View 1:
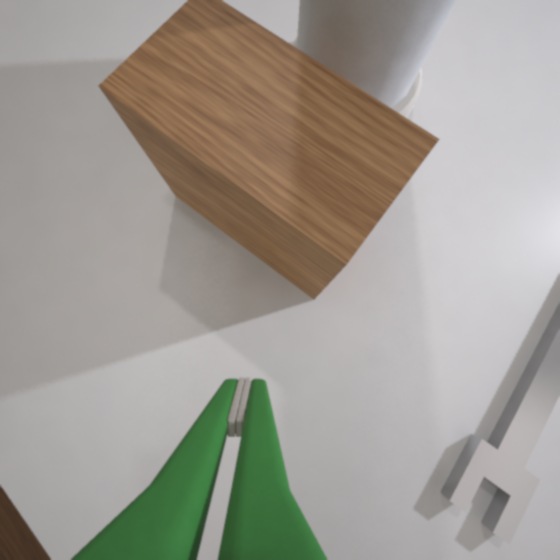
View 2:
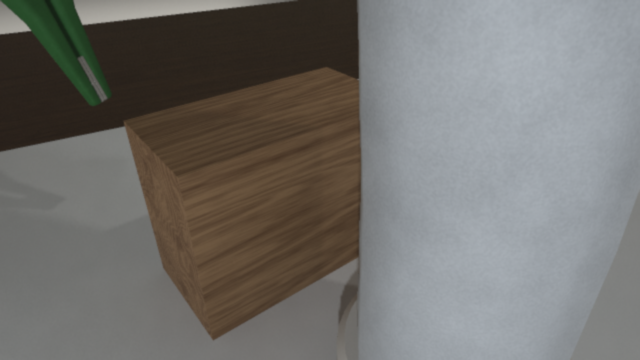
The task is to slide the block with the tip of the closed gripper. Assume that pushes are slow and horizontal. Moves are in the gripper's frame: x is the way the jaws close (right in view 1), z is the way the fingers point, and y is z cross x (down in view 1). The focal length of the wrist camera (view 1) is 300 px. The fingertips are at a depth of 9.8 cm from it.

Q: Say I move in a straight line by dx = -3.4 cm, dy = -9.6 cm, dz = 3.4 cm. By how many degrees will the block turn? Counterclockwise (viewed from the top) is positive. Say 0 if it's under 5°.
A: -15

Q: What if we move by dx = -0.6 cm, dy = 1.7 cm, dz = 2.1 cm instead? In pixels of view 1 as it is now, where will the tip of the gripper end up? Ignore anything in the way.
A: [237, 398]

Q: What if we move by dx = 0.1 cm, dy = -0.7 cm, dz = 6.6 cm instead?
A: [260, 312]

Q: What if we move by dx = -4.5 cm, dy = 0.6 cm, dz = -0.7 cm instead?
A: [96, 412]

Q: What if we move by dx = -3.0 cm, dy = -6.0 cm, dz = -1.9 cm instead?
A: [105, 179]

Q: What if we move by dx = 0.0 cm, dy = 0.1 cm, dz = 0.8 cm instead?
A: [247, 375]

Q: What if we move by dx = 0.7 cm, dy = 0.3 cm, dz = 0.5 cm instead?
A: [267, 384]

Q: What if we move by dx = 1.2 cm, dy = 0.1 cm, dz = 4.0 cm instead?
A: [280, 343]
